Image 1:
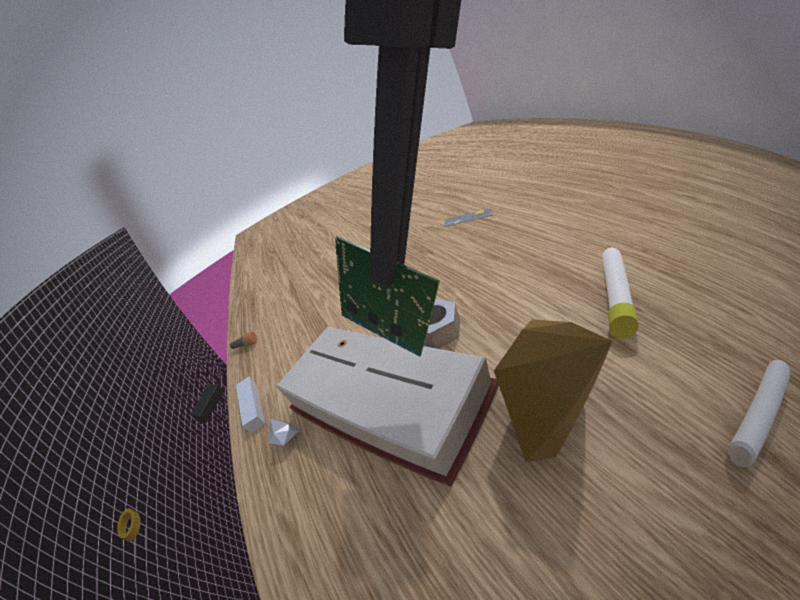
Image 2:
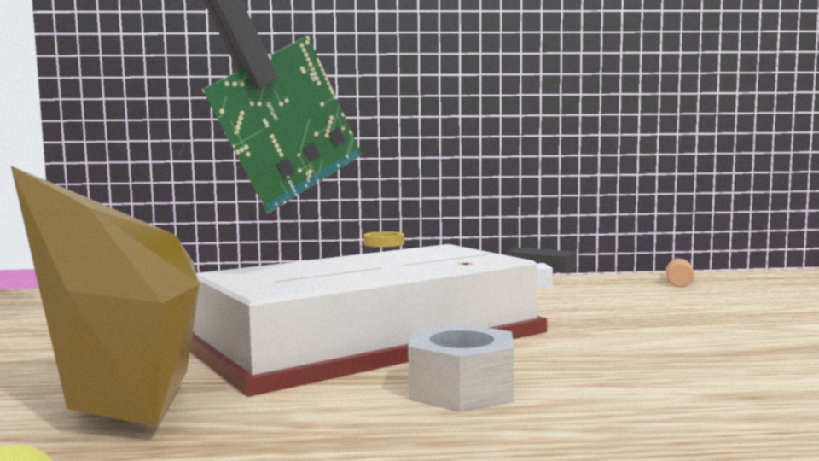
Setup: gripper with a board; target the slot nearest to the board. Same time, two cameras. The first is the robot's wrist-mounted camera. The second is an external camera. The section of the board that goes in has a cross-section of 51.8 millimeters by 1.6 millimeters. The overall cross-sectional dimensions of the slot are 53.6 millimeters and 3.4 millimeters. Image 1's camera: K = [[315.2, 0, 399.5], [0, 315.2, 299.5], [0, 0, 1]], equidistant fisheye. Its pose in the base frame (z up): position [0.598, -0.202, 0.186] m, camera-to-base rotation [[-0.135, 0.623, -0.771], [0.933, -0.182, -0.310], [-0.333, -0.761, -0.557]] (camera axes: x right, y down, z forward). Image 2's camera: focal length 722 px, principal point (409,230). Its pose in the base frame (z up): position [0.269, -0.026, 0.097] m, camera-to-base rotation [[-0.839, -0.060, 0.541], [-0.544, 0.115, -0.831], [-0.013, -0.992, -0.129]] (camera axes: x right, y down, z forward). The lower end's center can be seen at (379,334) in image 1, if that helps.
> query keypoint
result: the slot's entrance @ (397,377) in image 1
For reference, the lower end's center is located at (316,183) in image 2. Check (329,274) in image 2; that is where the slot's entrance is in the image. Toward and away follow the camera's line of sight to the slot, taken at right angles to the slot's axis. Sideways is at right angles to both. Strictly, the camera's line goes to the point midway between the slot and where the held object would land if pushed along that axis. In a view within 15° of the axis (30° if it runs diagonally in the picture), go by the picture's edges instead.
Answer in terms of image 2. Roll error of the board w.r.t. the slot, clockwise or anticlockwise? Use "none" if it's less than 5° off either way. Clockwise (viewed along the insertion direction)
none
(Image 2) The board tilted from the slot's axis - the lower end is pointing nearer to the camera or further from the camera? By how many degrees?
14° further
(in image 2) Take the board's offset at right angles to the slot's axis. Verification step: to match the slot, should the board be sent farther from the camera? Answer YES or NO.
YES
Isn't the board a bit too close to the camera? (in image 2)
Yes
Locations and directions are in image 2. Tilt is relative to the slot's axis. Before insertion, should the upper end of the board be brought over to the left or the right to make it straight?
right
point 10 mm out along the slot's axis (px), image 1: (391,368)
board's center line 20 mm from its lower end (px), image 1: (381,312)
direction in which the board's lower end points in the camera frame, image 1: [-0.08, 0.66, 0.75]
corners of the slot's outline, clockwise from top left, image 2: (272,281), (378,267), (382,268), (275,282)
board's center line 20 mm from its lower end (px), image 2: (296,142)
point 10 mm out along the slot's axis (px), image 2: (329,252)
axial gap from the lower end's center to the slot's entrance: 41.4 mm
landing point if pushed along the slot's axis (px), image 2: (319,275)
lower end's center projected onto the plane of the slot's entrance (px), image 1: (403,379)
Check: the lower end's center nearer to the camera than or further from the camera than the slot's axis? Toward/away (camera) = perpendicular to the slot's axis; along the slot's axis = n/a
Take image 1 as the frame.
nearer
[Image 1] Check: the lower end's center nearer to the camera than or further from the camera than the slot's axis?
nearer
